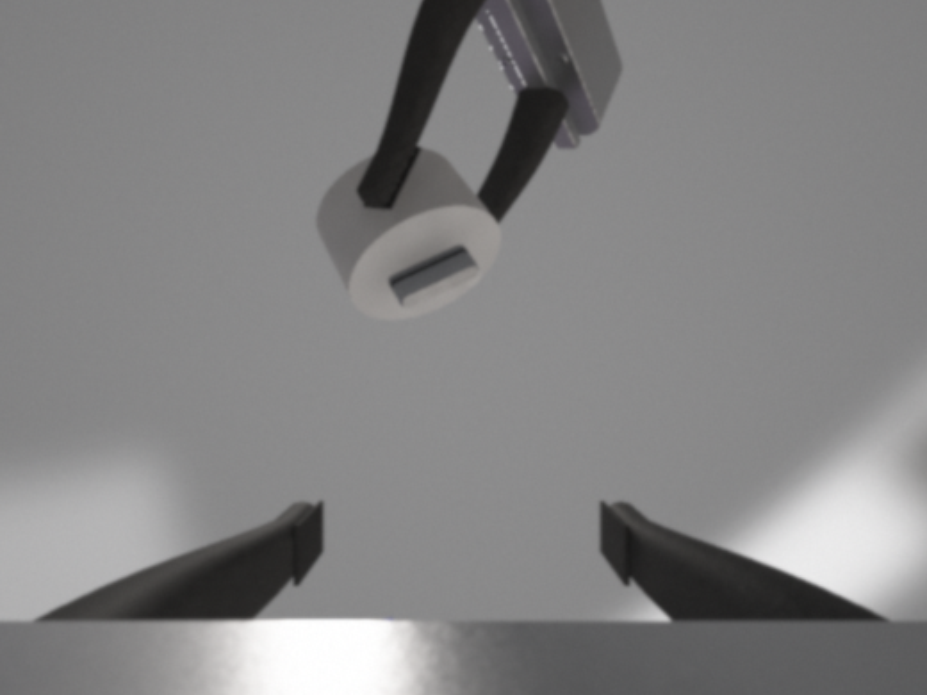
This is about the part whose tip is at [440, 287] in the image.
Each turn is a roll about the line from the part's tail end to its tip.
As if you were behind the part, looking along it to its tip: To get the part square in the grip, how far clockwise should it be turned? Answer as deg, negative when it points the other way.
18.6
